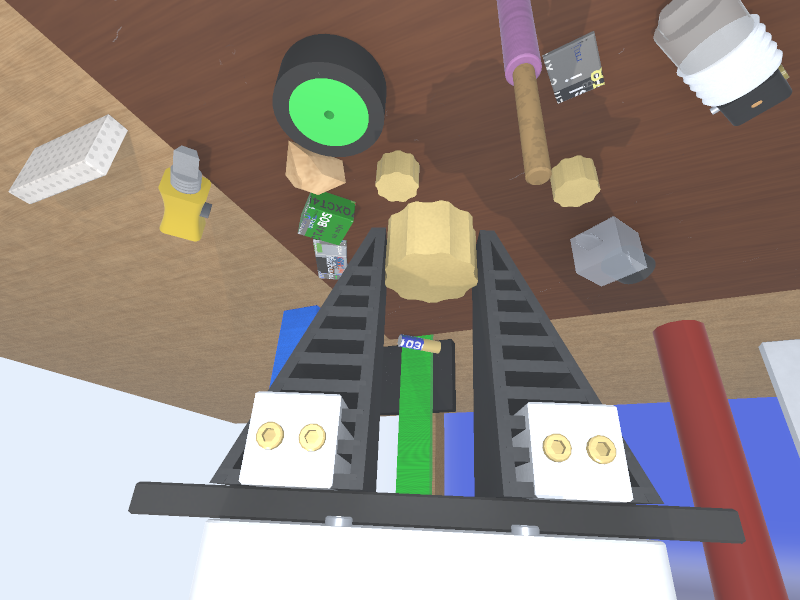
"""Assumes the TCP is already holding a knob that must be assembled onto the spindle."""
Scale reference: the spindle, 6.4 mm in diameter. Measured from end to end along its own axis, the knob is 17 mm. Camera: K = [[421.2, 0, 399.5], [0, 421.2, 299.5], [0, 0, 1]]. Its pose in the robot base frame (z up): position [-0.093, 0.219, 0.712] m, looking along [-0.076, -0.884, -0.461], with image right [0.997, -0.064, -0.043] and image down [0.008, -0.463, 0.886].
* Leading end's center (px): [430, 229]
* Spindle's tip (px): [538, 178]
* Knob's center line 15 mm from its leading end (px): [430, 273]
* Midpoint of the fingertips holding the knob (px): [431, 245]
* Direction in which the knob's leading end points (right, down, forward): [0.04, -0.87, 0.49]
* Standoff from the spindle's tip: 3 mm
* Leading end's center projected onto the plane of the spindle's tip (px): [430, 221]
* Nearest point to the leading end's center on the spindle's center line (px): [540, 186]
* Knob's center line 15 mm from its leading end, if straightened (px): [430, 274]
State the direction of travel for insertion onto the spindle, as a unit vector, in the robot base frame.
[0.00, 0.00, -1.00]
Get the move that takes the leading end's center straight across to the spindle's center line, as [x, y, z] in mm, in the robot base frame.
[27.1, 17.3, 0.0]
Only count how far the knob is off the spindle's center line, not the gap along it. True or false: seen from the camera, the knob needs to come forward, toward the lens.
True
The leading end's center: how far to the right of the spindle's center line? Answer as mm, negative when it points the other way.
-29
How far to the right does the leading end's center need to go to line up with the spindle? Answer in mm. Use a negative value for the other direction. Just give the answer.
29
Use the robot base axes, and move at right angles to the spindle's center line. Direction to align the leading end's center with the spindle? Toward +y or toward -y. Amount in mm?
+y, 17 mm
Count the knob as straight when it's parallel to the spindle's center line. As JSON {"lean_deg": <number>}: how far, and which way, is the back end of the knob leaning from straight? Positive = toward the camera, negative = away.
{"lean_deg": 2}
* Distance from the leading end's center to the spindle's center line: 32 mm
